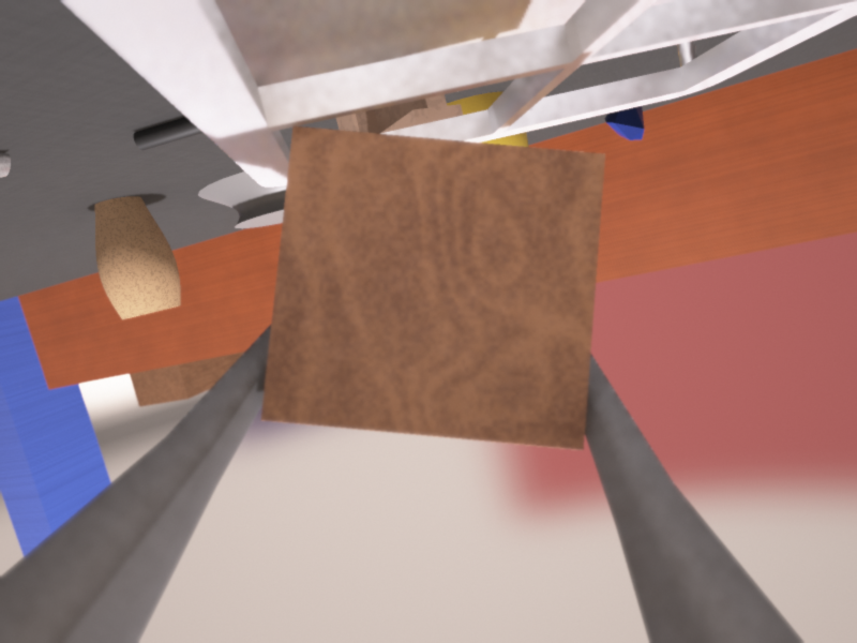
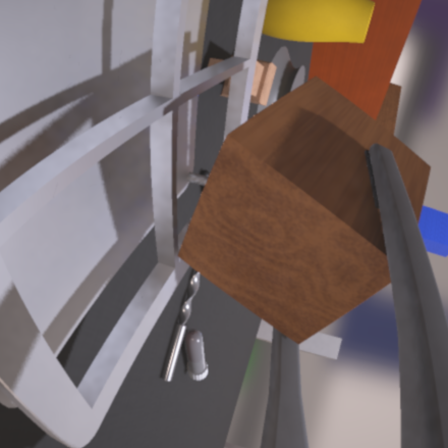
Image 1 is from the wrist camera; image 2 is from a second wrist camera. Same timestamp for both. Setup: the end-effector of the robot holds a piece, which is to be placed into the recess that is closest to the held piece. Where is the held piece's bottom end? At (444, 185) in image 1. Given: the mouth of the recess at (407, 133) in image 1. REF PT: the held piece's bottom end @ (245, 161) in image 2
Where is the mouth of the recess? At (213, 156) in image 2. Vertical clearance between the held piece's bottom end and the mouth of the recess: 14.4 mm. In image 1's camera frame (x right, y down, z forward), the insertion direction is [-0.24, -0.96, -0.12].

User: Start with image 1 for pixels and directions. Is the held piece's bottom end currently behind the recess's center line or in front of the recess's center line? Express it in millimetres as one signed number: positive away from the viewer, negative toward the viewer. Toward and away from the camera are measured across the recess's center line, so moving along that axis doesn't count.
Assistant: -6
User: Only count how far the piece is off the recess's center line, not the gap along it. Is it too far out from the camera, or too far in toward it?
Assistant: Too far in toward the camera, 6 mm.
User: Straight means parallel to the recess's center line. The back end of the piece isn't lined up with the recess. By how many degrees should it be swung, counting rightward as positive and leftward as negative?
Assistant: +18.3°
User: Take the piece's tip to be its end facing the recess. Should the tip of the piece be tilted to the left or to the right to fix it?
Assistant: The tip should be tilted to the left.
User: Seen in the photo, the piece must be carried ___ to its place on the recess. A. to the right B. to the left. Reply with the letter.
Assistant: B
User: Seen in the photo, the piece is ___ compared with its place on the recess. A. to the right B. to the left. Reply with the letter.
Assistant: A
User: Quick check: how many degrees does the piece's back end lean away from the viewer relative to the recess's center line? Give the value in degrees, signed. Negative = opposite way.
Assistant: -12.1
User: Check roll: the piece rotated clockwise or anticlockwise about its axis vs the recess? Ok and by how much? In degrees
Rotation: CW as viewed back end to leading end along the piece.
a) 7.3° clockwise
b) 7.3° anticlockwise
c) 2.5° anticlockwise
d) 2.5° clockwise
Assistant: b
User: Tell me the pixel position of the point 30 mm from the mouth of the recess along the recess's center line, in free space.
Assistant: (436, 257)
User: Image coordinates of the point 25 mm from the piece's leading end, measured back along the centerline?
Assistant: (434, 294)
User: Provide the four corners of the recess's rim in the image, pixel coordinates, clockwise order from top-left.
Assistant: (271, 131), (565, 68), (492, 134), (297, 178)
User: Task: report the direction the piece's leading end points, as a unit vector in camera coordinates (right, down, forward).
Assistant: [0.09, -0.99, 0.06]
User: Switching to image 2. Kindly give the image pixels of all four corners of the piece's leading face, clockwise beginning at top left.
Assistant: (227, 134), (315, 75), (254, 176), (177, 256)
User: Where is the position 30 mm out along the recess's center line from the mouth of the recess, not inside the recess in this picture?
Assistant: (290, 176)
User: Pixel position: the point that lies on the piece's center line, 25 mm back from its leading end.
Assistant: (303, 205)
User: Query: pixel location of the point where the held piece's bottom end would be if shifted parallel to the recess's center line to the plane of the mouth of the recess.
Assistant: (206, 152)
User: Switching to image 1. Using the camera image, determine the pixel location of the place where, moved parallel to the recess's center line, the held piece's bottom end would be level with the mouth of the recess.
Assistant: (429, 122)
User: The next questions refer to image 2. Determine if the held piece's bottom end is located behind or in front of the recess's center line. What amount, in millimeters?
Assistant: In front, 8 mm
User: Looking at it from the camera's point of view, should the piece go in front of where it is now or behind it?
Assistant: behind
